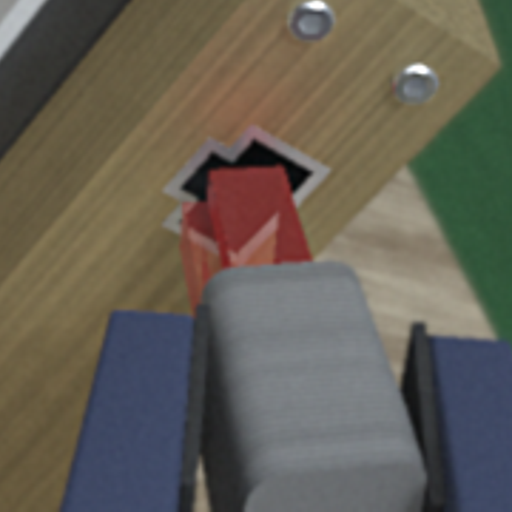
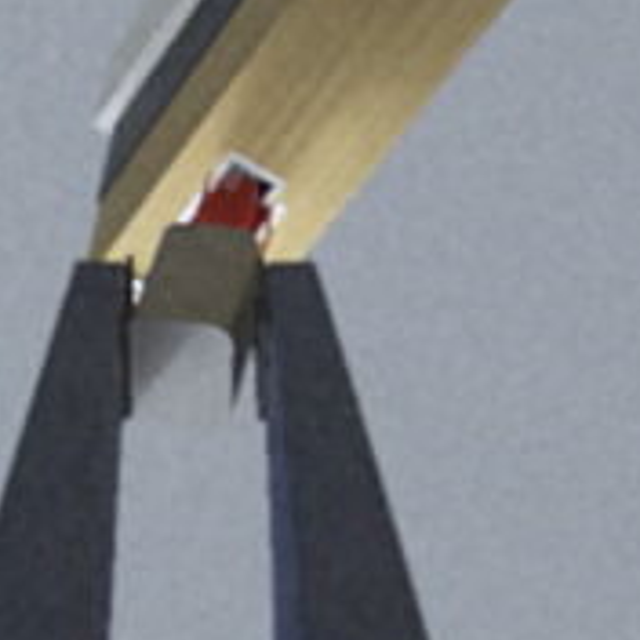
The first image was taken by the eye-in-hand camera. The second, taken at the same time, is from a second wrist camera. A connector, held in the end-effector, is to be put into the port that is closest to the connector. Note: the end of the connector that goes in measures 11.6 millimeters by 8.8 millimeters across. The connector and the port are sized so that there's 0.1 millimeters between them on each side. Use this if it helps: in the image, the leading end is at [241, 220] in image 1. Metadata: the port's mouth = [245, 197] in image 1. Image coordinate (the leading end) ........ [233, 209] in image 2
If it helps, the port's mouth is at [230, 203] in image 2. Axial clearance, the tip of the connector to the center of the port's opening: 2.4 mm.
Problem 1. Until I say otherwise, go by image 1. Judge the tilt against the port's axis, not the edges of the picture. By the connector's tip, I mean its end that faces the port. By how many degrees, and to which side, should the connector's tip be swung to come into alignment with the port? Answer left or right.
8 degrees, right
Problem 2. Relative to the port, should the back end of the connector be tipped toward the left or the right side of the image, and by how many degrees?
Toward the left side, 8 degrees
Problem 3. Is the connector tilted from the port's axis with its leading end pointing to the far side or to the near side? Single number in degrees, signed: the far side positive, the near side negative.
+3
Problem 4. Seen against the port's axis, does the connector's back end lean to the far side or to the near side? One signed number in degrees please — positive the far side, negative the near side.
-3
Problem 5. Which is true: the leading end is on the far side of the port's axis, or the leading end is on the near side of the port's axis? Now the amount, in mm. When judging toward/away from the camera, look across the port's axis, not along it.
Far side, 1 mm
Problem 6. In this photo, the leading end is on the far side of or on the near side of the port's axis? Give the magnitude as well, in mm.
Far side, 1 mm
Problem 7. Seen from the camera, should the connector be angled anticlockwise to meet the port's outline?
No
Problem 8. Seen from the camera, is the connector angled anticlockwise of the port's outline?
Yes
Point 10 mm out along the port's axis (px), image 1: [249, 278]
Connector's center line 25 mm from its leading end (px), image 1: [300, 446]
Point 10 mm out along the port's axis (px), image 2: [227, 244]
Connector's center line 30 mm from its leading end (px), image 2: [187, 353]
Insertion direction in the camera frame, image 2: [0.11, -0.59, 0.80]
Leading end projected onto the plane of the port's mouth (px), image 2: [234, 200]
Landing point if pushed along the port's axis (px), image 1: [240, 201]
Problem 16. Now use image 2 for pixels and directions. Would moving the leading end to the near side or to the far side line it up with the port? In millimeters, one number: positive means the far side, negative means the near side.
+1
